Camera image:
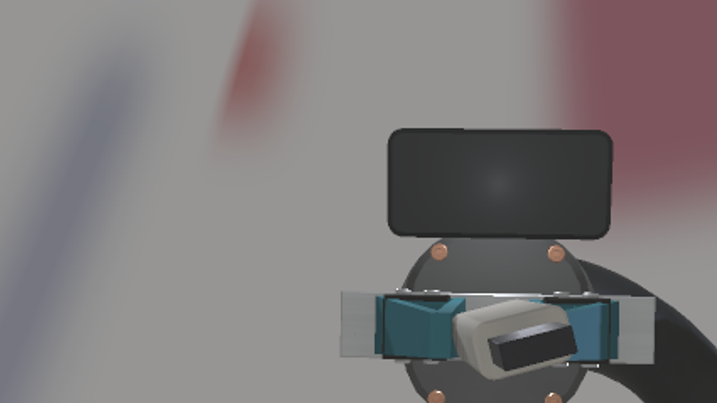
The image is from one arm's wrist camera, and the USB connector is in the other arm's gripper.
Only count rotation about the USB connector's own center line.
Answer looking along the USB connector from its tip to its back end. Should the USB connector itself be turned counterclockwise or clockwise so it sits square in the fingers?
clockwise
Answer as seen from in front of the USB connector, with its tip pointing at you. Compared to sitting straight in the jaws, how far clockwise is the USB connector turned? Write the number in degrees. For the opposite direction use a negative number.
-15
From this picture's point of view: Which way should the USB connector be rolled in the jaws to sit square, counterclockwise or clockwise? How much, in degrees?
clockwise, 15 degrees
